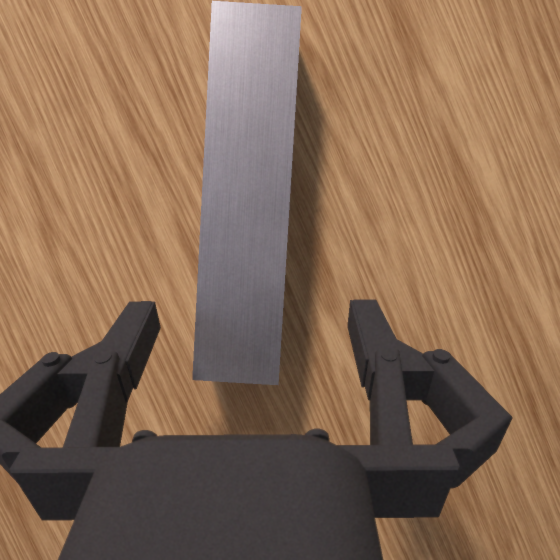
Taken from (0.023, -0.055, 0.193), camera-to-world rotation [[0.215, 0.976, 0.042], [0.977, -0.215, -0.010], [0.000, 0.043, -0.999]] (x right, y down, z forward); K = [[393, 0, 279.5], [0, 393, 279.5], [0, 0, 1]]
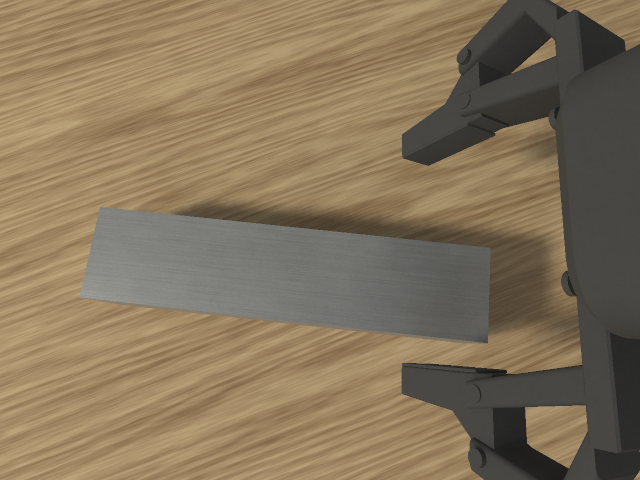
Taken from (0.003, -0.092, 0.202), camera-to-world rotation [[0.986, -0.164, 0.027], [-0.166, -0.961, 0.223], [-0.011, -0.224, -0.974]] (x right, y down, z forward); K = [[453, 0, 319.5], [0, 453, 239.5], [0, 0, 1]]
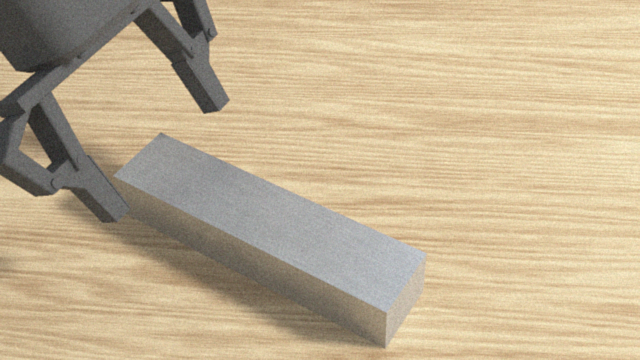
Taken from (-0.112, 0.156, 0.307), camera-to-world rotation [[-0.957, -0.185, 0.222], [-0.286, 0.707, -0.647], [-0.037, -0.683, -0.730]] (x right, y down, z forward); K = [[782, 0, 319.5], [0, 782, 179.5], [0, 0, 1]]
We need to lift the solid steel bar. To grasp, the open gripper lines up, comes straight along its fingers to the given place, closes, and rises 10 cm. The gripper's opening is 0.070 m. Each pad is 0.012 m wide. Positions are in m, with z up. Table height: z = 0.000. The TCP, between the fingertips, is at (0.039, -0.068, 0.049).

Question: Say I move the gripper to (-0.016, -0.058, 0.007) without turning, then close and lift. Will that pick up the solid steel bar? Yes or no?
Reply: Yes
